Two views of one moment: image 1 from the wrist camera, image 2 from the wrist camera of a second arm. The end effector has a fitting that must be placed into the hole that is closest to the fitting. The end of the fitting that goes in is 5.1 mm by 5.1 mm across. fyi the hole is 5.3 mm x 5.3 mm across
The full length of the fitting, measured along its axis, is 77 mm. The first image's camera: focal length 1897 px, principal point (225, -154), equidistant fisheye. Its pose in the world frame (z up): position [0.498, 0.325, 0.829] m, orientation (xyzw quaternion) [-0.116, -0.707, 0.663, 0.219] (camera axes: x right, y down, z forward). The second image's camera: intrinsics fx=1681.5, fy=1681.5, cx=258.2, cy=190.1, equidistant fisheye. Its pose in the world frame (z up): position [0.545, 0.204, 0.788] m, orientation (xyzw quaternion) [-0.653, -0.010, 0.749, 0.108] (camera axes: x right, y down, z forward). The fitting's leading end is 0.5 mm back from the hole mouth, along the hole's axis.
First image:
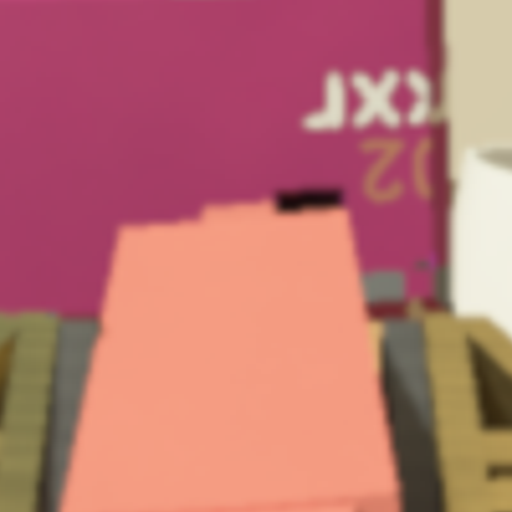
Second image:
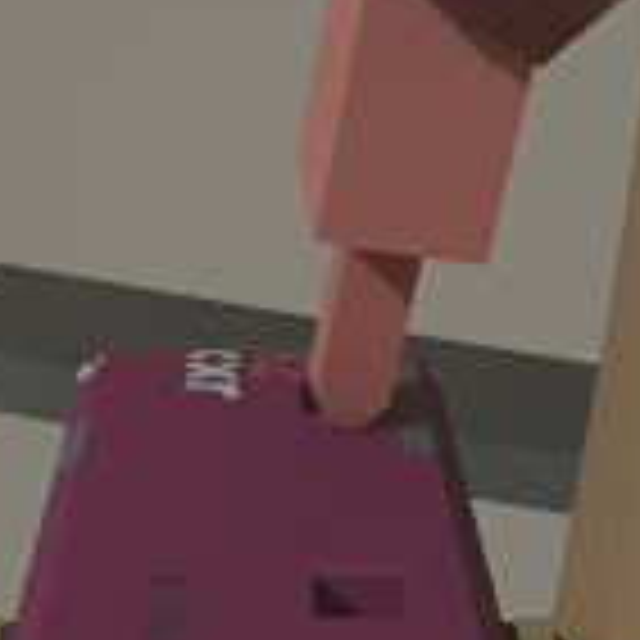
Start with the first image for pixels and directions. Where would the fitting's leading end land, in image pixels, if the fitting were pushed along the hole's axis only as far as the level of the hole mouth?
(240, 226)
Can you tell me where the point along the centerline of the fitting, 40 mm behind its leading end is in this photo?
(240, 439)
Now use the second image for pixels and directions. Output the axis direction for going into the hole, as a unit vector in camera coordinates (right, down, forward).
[0.00, 0.97, 0.26]
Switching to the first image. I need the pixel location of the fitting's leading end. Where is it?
(241, 226)
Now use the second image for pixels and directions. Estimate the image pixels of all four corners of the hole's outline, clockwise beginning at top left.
(301, 383), (373, 382), (378, 410), (303, 410)
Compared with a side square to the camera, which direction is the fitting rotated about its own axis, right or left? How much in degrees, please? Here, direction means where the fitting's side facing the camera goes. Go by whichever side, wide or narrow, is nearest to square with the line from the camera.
Hard to tell from this view: probably between 13° left and 17° right. A closer look or another angle would help.
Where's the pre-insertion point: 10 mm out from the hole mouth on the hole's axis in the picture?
(341, 266)
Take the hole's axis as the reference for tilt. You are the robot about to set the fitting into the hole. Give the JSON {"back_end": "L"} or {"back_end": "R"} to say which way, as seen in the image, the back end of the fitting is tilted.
{"back_end": "R"}
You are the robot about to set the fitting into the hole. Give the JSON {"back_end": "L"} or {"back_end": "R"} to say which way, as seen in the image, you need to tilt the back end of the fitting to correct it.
{"back_end": "L"}
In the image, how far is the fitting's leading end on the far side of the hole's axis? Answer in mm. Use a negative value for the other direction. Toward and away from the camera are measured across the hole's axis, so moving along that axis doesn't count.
-5.4
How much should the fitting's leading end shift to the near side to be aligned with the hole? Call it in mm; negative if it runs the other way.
-5.4
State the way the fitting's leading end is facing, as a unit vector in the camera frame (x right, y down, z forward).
[-0.17, 0.92, 0.35]
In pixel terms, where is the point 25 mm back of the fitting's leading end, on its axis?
(414, 80)
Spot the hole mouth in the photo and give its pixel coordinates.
(339, 396)
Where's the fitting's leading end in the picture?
(340, 419)
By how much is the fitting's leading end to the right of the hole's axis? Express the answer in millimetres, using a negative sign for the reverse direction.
0.1
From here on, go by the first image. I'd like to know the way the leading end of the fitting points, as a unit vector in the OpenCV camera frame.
[0.01, -0.10, 0.99]
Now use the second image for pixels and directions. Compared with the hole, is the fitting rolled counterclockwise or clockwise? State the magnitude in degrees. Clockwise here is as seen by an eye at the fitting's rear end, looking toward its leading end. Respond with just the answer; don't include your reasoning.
Counterclockwise, 4°
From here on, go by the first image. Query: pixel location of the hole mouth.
(311, 225)
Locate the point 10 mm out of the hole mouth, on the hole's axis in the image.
(329, 242)
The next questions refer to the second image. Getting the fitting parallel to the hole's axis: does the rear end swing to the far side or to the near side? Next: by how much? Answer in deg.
Far side, 5°
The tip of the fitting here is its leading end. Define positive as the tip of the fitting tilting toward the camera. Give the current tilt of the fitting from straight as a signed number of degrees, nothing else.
-5
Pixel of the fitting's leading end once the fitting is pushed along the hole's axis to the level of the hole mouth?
(340, 425)
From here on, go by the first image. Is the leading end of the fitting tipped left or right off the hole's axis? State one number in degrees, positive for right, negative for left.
5
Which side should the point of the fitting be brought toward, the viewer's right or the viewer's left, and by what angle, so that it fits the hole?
The viewer's left, 5°
